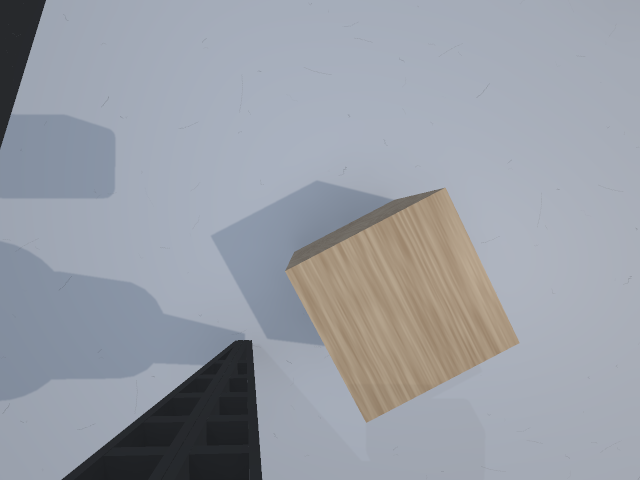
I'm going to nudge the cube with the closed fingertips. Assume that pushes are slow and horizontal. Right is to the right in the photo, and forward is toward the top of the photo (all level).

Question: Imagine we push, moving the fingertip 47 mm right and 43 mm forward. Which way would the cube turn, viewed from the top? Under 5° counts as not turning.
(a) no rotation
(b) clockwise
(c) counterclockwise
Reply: b

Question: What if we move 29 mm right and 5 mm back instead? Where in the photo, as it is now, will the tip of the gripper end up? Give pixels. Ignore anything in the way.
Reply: (305, 365)
